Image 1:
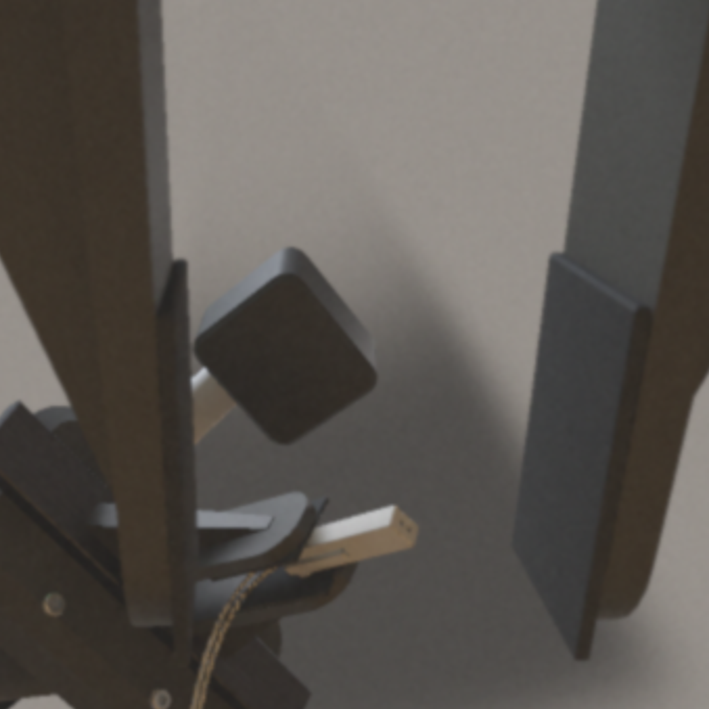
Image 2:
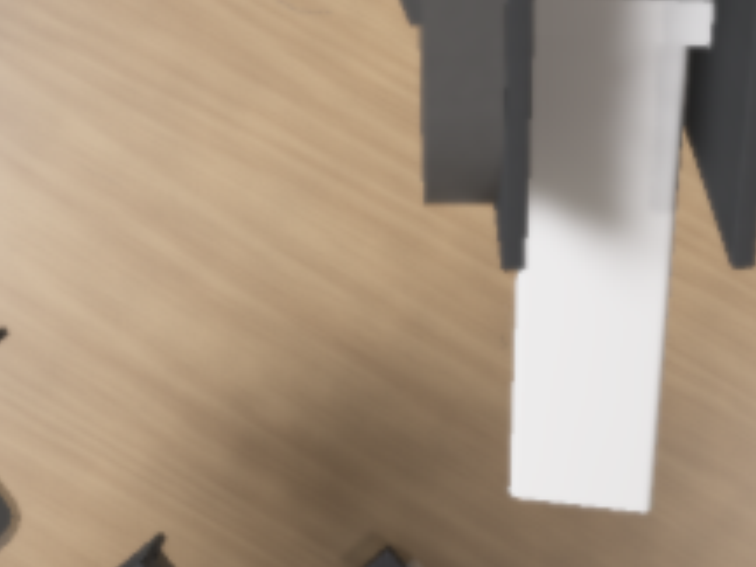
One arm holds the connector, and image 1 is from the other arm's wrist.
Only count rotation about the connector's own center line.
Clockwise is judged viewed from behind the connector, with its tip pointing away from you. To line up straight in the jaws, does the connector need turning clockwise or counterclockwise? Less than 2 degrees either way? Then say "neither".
counterclockwise
